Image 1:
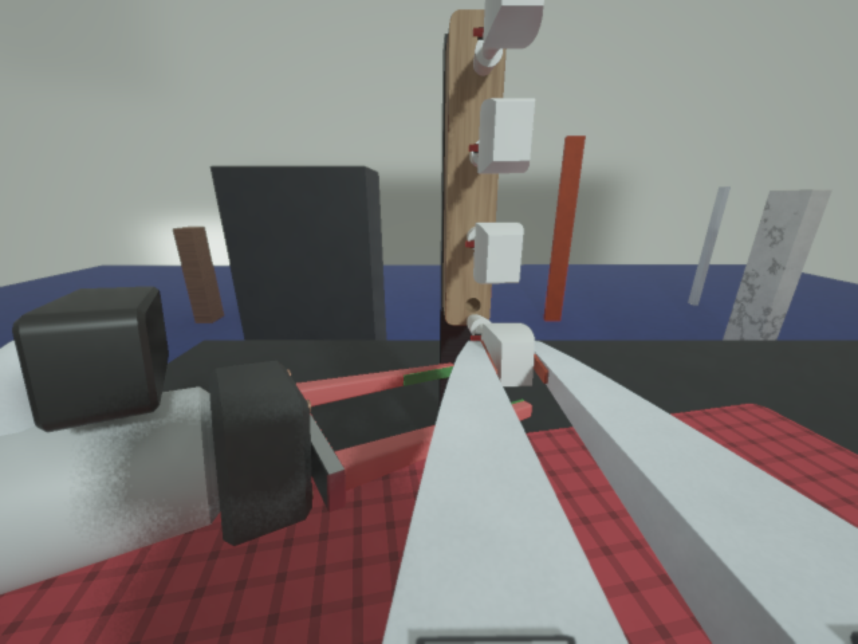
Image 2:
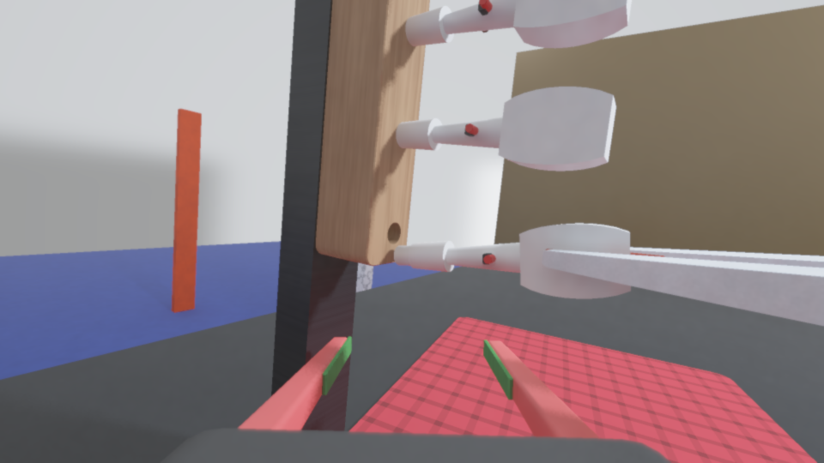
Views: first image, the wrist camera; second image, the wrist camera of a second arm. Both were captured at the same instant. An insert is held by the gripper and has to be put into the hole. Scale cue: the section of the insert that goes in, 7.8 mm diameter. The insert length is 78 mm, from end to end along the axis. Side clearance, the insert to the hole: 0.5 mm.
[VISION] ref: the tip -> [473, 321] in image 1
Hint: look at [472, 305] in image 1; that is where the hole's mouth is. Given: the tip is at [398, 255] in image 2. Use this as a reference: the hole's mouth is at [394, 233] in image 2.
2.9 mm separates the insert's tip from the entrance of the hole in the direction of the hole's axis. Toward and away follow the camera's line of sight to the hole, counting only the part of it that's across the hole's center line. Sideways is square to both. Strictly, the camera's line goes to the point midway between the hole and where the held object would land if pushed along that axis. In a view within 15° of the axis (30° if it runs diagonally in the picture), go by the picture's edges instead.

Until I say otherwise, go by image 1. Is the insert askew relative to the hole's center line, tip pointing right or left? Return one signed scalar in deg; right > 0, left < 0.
-6.7
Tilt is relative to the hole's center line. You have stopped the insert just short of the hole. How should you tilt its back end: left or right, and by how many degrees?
Left, 6.7°
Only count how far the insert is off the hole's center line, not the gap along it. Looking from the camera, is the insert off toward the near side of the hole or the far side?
Far side
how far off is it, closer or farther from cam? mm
farther, 7.9 mm
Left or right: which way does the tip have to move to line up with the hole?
Right
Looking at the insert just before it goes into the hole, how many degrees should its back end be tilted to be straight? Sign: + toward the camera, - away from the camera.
-6.4°
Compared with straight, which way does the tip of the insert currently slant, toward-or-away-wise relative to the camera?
Away from the camera
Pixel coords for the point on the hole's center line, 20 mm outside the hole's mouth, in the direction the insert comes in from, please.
[477, 316]
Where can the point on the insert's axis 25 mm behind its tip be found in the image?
[483, 330]
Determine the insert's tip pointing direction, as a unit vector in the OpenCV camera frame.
[-0.07, -0.20, 0.98]
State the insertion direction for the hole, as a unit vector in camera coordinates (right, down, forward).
[-0.01, -0.34, 0.94]
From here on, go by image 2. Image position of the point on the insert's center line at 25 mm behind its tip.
[457, 256]
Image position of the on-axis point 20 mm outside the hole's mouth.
[438, 240]
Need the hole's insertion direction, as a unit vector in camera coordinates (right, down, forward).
[-0.83, -0.13, 0.54]
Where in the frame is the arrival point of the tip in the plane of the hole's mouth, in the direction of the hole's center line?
[392, 254]
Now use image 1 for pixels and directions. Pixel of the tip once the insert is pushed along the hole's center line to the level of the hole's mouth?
[472, 319]
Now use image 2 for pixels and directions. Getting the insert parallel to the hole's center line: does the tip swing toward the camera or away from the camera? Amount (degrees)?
2.2 degrees away
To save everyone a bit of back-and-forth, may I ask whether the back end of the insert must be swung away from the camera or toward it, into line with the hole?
Toward
